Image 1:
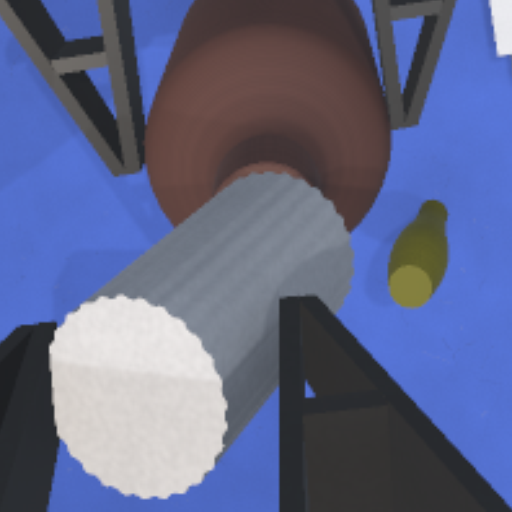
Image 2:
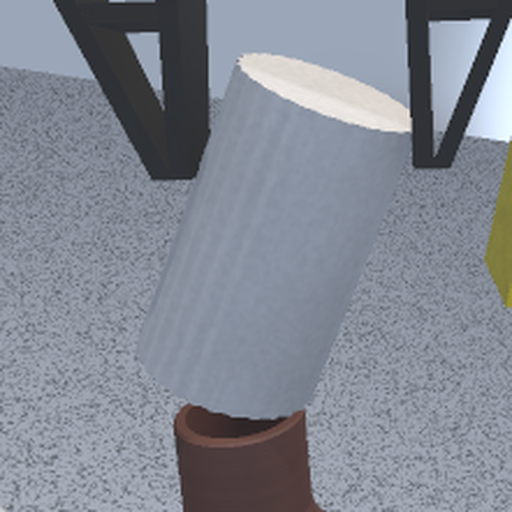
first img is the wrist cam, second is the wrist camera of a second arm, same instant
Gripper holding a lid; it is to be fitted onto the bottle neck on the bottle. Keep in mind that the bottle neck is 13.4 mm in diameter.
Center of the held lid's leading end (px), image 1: x=278, y=251
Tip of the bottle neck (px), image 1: x=265, y=218
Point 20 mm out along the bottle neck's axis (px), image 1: x=261, y=294
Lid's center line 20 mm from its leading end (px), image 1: x=195, y=335
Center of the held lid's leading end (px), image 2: x=227, y=366
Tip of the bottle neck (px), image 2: x=239, y=411
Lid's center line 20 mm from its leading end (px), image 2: x=290, y=197
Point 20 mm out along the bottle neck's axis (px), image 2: x=221, y=230
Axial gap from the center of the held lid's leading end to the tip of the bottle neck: 4.0 mm
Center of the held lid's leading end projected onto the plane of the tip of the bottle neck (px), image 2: x=230, y=400
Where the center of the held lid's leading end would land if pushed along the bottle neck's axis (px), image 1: x=278, y=238

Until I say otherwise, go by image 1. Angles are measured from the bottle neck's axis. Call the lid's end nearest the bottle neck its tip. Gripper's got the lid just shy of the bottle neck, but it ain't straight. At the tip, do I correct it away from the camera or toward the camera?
Away

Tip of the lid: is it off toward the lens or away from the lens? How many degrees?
Toward the lens, 2°

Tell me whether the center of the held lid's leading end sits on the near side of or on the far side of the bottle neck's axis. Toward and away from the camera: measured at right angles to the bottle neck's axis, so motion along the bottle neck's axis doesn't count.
Far side

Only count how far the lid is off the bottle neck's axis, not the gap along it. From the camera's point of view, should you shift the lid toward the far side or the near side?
The near side

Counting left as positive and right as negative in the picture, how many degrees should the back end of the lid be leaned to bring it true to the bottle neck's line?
-24°
